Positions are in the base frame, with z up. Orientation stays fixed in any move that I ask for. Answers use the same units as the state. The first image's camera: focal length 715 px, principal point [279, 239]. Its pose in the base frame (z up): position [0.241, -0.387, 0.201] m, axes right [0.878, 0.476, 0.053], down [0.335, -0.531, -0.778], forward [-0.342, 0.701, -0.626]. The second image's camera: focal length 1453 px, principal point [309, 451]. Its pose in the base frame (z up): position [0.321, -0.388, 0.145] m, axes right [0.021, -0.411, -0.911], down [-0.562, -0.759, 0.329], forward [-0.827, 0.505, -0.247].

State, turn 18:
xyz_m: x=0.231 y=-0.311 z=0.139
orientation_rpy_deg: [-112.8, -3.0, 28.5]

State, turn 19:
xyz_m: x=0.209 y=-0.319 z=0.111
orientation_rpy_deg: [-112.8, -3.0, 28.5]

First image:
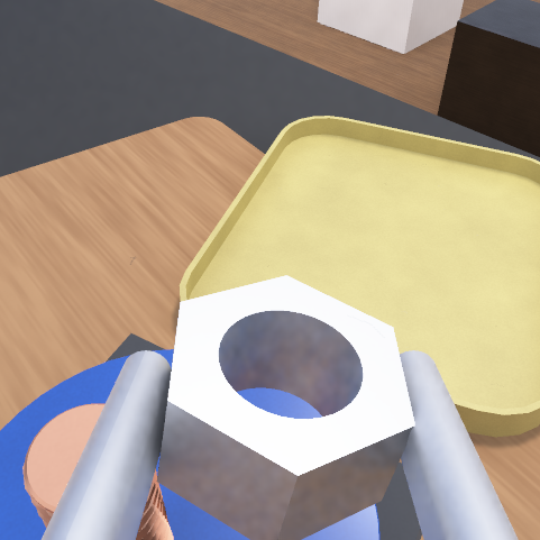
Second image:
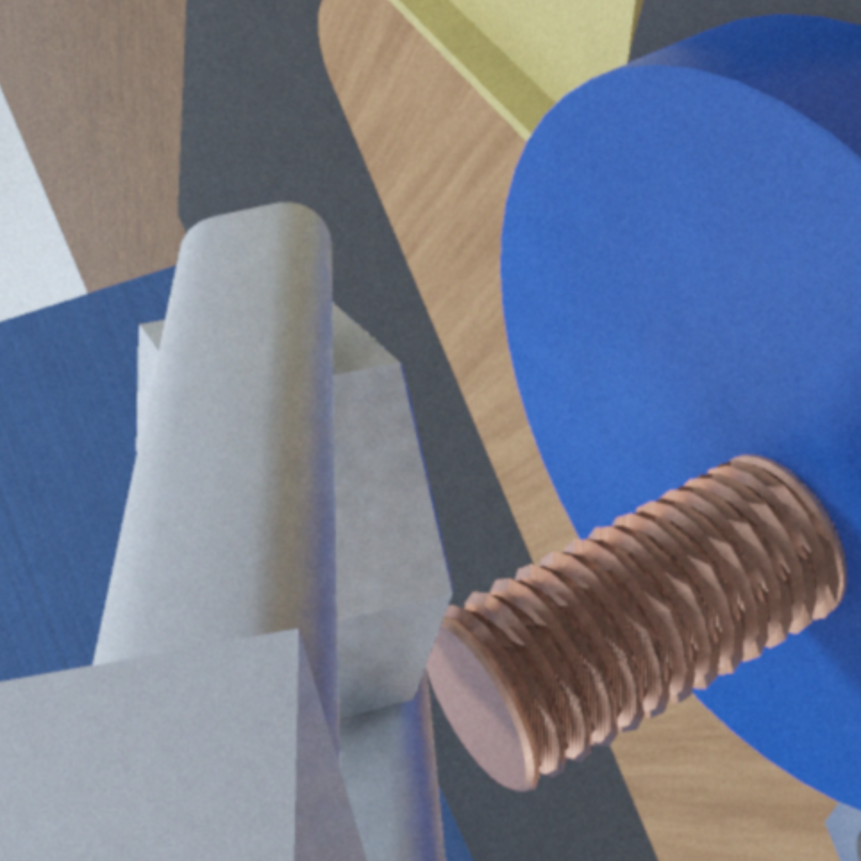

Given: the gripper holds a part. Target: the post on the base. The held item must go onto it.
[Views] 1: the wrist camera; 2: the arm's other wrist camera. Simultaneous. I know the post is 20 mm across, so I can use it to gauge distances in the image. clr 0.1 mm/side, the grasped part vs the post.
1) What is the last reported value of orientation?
[-112.8, -3.0, 28.5]

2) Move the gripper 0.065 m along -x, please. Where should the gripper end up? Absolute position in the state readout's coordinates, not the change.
x=0.144 y=-0.319 z=0.111

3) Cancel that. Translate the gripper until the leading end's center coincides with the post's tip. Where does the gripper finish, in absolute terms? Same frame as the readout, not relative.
x=0.183 y=-0.332 z=0.104
